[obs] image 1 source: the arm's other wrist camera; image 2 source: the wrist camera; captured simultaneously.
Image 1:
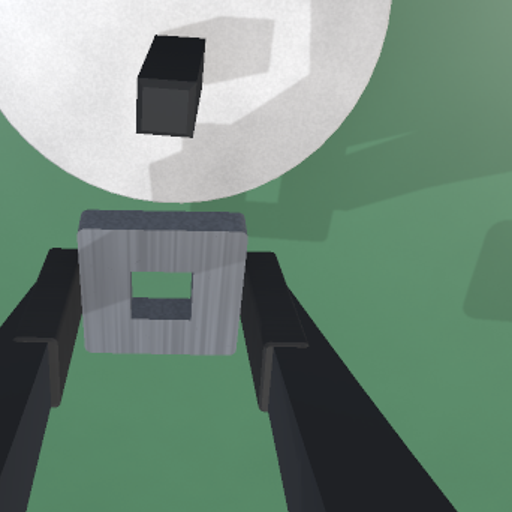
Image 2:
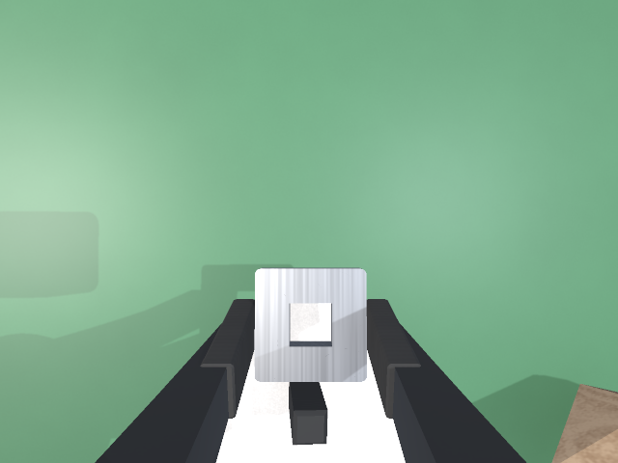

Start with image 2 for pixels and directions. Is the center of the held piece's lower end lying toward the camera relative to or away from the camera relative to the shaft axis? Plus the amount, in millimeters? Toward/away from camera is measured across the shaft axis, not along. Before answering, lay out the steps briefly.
Image 2: leading end at (310,320), shaft at (310,429)
Image 1: leading end at (161,275), shaft at (164,110)
Let g be the gap along the axis, d the offset away from image 2's camera, and s the offset to the right in image 2
s ≈ 9.6 mm
In image 2 it looks -32.5 mm out along the axis: 0.47 g + 0.88 d - 0.06 s = -32.5
In image 1 it looks 36.2 mm out along the axis: 0.38 g - 0.81 d + 0.45 s = 36.2
Solving: g = 3.1 mm, d = -37.9 mm
=> 37.9 mm toward
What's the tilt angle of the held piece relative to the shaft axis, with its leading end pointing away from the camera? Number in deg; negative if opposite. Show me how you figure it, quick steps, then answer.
If it were straight, the held piece would be seen about 15° from end-on
It's seen about 10° from end-on
Its tail end leans 15 - 10 = 5° toward the camera, so its leading end points away from the camera
=> +5
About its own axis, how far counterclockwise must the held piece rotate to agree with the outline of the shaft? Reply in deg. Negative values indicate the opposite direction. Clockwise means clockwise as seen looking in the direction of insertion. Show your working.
Across its leading end, its midline runs from (257,320) to (363,320)
Matched to the shaft, that would run from (257,319) to (363,321)
So it's rolled about 1° counterclockwise
=> -1
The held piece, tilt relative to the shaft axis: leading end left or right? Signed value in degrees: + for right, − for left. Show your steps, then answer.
Leading end at (310,320)
10 mm back along its center line: (310,326)
If it were straight, that would be at (313,328)
The difference has a component of 2.6 px left
At about 3.16 px/mm, that's 2.6 / 3.16 = 0.8 mm
Its tail end leans asin(0.8 / 10) = 5° that way, so its leading end points right
=> +5
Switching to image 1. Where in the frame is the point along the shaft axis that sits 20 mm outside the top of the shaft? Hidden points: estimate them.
(152,151)
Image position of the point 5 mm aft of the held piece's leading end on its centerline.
(161,288)
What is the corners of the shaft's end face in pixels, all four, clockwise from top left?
(142,86), (189,90), (186,134), (141,130)
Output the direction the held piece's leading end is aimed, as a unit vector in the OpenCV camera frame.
[0.02, -0.59, 0.80]
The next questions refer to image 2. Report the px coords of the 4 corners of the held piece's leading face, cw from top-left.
(258,267), (363,267), (363,374), (257,374)
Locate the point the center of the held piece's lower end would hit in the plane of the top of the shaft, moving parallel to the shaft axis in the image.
(309,318)
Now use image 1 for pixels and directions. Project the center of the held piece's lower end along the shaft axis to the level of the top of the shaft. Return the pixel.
(163,267)
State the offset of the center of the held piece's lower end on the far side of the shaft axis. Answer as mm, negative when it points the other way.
+38.5
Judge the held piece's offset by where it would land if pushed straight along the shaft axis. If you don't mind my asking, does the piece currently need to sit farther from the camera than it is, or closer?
closer
